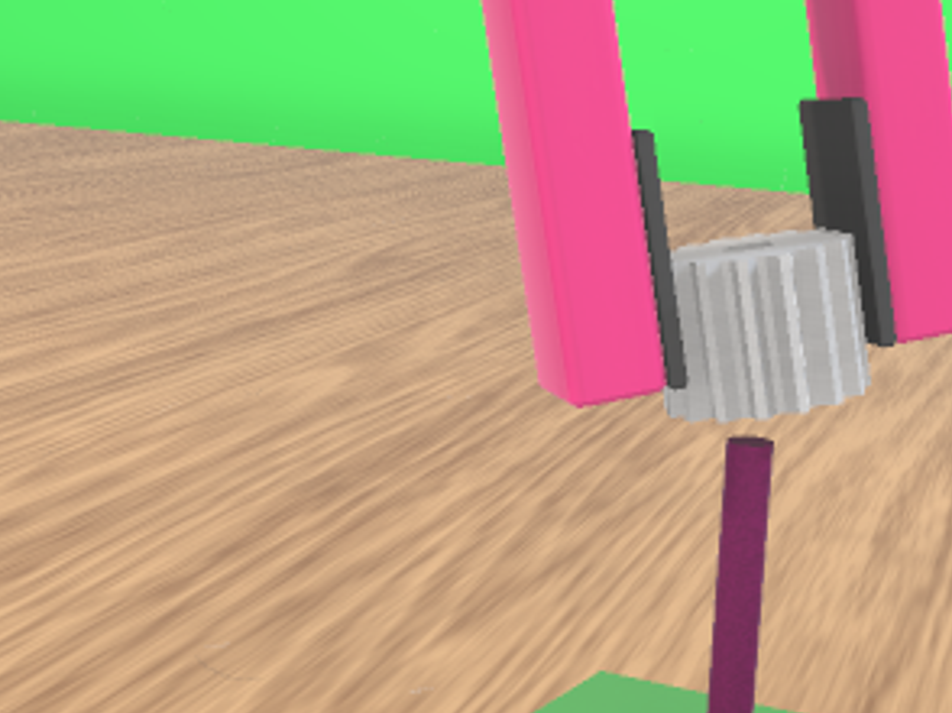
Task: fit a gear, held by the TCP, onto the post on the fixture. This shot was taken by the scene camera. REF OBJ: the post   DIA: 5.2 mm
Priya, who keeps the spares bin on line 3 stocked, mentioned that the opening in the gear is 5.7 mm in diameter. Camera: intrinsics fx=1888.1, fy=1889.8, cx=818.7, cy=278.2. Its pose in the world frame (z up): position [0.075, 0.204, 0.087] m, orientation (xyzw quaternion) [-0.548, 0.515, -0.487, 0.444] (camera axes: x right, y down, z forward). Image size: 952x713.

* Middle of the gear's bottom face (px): x=768, y=397
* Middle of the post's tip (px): x=750, y=441
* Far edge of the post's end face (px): x=750, y=436
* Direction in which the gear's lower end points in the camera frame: [0.13, 0.98, 0.14]
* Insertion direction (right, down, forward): [-0.08, 0.99, 0.13]
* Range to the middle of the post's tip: 20.7 cm
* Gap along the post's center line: 4.5 mm
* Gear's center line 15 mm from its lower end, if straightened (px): x=778, y=262
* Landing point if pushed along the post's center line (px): x=765, y=436
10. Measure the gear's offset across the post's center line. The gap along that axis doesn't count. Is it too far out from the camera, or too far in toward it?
Too far out from the camera, 2.8 mm.
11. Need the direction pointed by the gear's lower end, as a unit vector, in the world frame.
[0.01, -0.20, -0.98]
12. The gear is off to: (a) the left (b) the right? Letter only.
b
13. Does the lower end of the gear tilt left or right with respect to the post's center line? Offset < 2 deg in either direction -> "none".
Right
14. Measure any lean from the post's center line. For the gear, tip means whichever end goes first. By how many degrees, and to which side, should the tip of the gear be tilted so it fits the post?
12° to the left
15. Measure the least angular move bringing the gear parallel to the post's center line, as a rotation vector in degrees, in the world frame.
[12, 0, 0]
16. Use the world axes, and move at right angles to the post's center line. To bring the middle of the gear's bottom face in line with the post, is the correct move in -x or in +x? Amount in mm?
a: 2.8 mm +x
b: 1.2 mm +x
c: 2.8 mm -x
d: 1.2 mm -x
c
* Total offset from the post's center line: 3.3 mm
